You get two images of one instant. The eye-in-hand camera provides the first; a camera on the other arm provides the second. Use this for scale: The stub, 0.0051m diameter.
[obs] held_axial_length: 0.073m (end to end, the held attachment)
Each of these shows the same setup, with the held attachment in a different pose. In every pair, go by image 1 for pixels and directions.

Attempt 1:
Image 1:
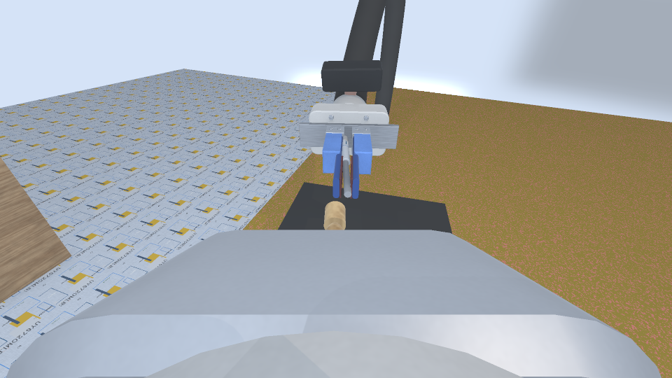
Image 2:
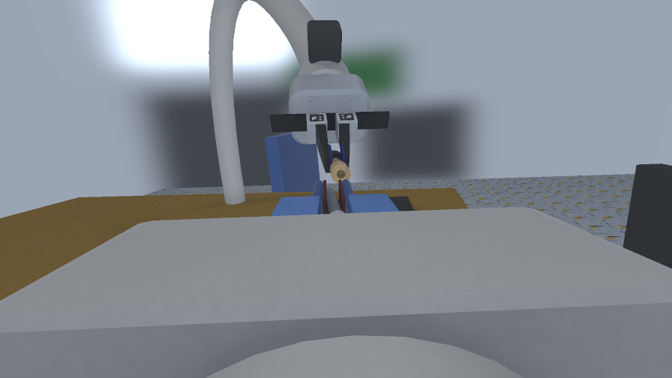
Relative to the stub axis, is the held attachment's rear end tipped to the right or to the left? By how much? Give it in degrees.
Left, 1°

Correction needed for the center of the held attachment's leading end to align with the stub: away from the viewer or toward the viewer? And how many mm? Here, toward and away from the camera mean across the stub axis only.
Away, 5.6 mm

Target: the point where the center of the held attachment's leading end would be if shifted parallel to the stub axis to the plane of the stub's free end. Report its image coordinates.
(335, 188)

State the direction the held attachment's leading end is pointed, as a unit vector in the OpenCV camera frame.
[0.02, -0.57, 0.82]

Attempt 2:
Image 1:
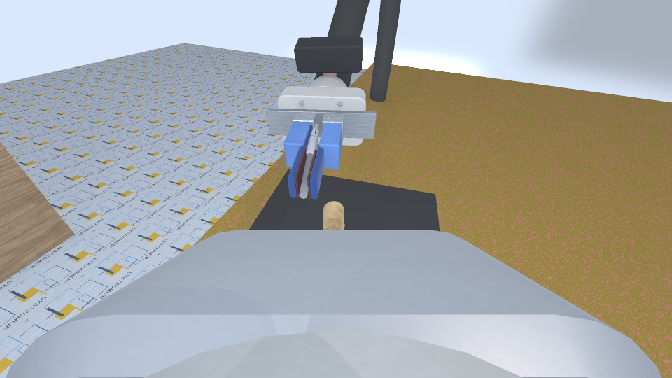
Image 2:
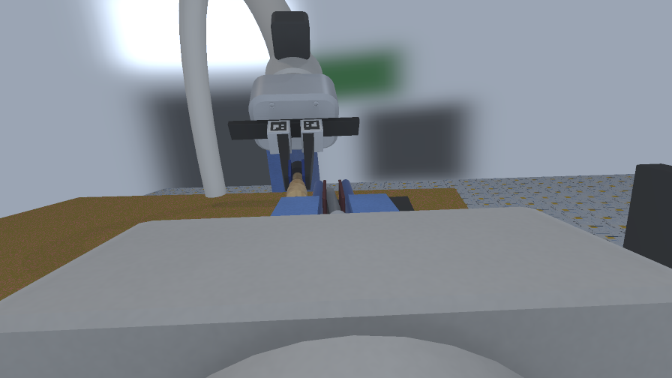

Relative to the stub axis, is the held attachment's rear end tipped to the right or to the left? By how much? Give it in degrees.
Right, 1°

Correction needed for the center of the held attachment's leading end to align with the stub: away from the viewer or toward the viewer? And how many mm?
Toward, 3.5 mm

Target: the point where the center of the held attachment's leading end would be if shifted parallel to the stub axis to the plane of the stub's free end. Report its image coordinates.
(333, 202)

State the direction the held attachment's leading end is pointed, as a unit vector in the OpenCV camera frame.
[0.00, -0.57, 0.82]

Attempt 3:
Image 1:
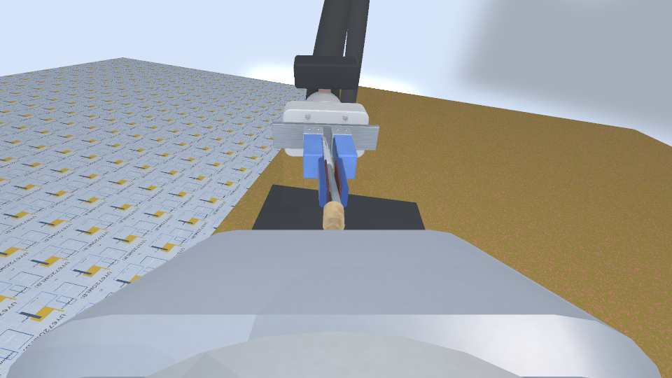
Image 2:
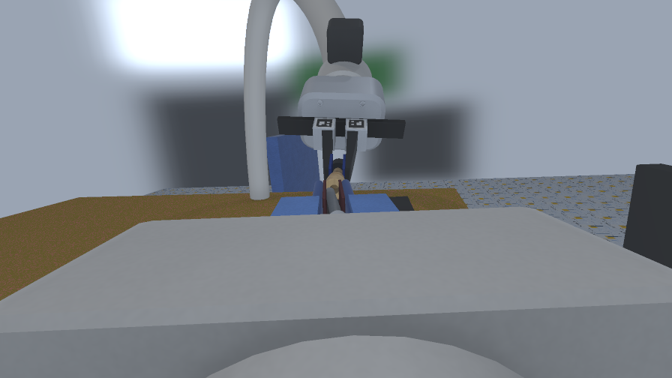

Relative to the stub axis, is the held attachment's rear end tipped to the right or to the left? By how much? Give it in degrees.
Left, 7°

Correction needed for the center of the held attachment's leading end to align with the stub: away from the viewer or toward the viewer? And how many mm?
Away, 0.6 mm

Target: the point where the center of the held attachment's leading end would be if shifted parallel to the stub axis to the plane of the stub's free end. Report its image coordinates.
(332, 203)

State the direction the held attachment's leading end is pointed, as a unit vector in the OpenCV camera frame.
[0.00, -0.57, 0.82]

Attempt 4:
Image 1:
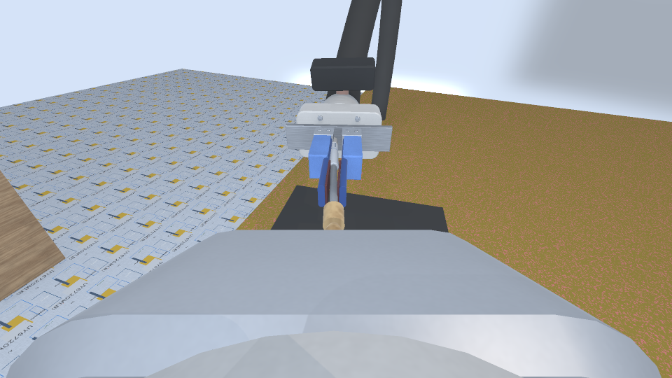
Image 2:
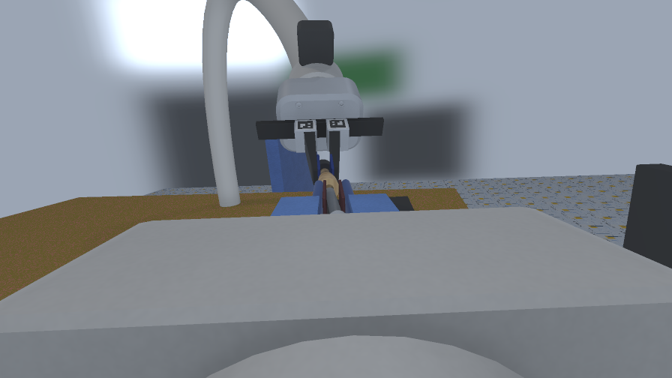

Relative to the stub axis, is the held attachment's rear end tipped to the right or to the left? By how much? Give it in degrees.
0°

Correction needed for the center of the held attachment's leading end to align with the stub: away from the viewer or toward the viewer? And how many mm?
Away, 0.1 mm

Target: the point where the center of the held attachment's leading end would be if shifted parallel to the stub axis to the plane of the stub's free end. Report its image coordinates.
(333, 203)

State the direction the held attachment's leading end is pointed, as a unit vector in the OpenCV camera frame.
[0.00, -0.57, 0.82]

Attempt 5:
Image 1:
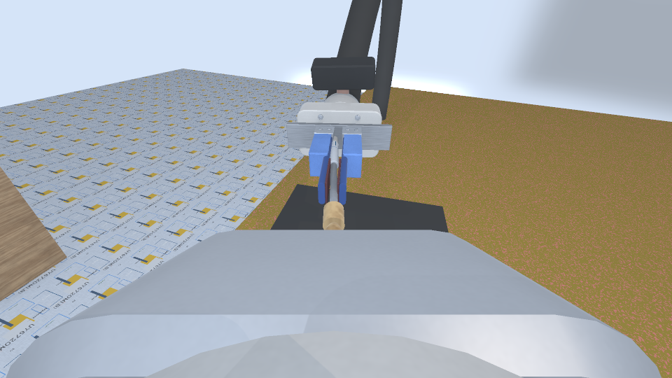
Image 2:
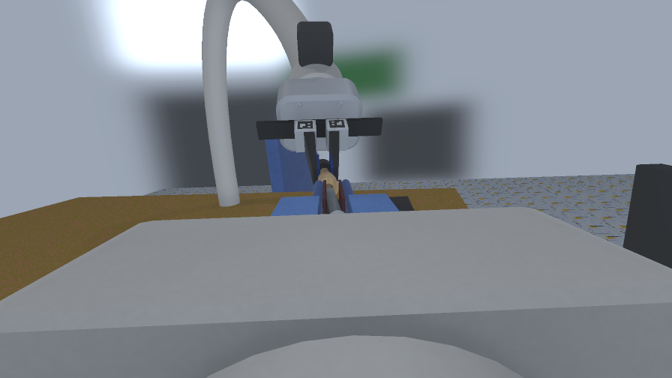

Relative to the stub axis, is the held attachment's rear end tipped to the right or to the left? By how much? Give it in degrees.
0°

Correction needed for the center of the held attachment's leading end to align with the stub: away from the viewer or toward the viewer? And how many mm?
0.0 mm

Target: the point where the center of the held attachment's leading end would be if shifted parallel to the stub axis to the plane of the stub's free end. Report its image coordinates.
(333, 200)

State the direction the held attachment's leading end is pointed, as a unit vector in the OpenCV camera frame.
[0.00, -0.57, 0.82]
